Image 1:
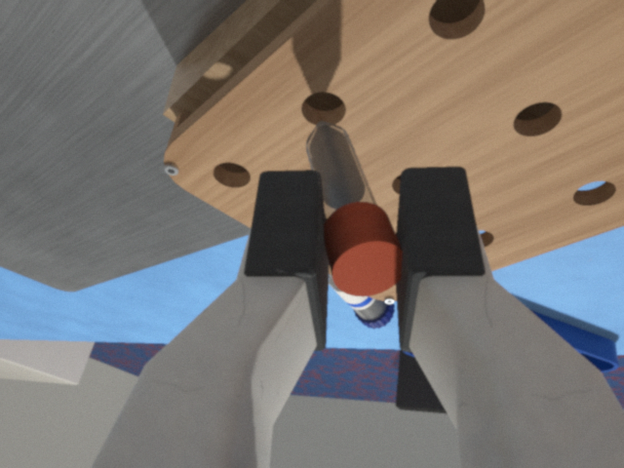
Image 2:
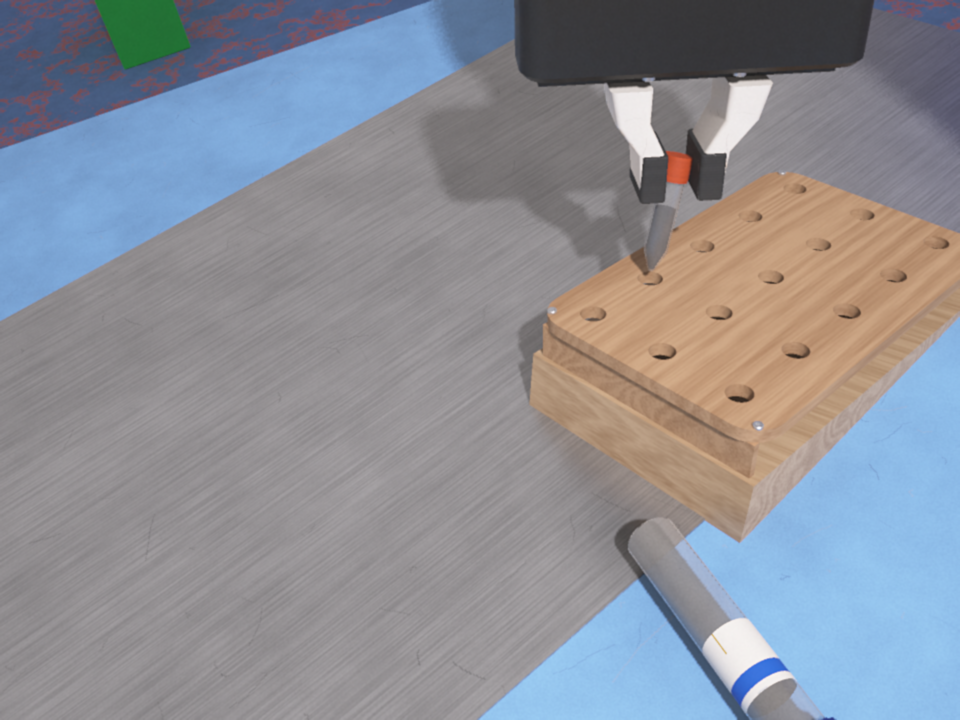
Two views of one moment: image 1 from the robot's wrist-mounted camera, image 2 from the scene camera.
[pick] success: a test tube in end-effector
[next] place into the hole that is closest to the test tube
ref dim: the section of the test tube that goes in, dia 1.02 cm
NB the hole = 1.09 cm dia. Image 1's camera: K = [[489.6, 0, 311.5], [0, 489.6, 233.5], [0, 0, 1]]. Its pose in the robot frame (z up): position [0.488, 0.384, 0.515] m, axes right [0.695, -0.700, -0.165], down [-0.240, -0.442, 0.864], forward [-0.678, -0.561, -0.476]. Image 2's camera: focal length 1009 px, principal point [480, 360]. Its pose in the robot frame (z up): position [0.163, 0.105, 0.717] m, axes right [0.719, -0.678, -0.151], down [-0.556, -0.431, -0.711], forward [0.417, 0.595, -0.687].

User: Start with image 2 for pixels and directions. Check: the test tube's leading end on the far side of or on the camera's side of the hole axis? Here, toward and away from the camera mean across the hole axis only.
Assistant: camera's side
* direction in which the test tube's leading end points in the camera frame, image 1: [-0.14, -0.63, 0.76]

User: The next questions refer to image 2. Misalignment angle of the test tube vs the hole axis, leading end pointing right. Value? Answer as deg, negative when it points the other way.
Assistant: -9

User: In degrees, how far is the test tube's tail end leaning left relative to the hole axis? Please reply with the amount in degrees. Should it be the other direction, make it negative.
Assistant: -9
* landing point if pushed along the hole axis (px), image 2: [649, 279]
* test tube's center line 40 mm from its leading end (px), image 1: [356, 231]
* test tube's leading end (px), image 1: [321, 125]
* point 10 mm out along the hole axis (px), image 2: [651, 258]
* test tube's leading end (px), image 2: [650, 270]
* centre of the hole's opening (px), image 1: [323, 109]
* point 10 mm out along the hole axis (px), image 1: [321, 139]

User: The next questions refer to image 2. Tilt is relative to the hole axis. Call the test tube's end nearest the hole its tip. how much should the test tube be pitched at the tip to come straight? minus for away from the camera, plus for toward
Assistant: -17°

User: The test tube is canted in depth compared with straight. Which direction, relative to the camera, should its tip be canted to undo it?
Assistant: Away from the camera
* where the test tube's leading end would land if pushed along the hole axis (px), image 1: [322, 112]
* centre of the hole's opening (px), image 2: [650, 278]

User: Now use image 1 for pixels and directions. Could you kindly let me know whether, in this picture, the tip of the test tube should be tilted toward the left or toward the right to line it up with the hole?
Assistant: The tip should be tilted toward the right.

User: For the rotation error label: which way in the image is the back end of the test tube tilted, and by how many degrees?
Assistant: Right, 11°
